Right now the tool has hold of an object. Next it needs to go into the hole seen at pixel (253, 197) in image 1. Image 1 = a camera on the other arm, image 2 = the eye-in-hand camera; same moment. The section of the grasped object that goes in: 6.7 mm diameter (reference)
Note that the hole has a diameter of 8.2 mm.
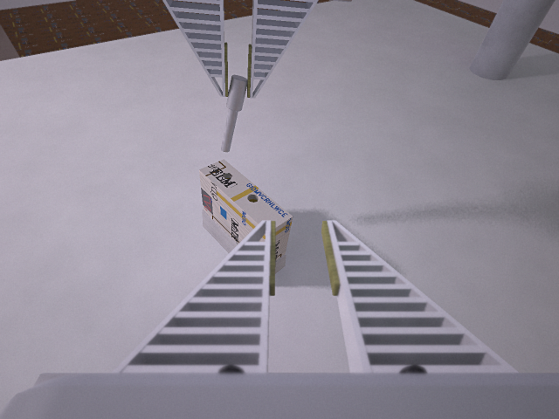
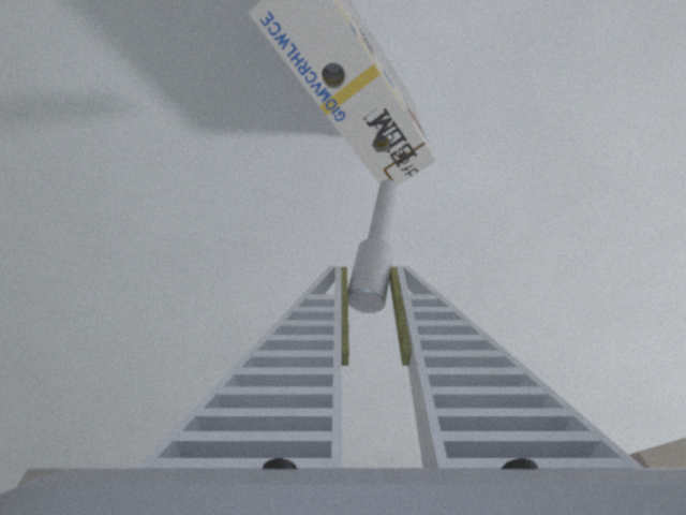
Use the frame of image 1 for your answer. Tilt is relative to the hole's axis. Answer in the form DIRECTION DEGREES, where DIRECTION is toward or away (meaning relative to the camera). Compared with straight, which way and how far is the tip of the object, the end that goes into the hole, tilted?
toward 10
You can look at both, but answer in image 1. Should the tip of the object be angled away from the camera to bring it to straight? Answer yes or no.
yes
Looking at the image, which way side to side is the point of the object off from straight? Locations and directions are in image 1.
Left
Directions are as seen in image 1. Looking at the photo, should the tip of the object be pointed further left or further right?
It should be pointed further right.
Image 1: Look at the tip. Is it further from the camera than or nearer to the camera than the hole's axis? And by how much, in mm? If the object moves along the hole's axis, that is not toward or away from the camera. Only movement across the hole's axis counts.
32.3 mm further
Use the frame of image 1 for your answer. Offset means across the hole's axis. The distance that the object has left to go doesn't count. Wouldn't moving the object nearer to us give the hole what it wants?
Yes
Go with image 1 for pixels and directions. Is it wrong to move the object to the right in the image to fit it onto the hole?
No
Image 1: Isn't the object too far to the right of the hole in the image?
No
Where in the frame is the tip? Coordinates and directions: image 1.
(225, 150)
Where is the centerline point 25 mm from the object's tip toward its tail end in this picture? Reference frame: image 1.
(231, 118)
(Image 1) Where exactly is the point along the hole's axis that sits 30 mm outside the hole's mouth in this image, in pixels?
(255, 164)
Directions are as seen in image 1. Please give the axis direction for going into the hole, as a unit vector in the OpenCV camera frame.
[-0.10, 0.68, 0.72]
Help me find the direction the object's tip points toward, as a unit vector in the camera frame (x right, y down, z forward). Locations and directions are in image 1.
[-0.28, 0.78, 0.56]
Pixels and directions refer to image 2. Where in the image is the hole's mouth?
(332, 76)
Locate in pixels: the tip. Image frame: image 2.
(388, 186)
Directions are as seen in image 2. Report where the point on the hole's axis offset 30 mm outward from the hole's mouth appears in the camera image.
(331, 103)
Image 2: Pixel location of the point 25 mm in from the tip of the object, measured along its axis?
(379, 234)
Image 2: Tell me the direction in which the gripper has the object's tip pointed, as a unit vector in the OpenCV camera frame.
[0.20, -0.72, 0.66]
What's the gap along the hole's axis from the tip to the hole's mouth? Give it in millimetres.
17.2 mm
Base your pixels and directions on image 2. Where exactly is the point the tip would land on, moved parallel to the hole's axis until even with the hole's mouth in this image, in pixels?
(384, 165)
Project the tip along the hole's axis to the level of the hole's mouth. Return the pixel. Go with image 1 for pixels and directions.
(225, 168)
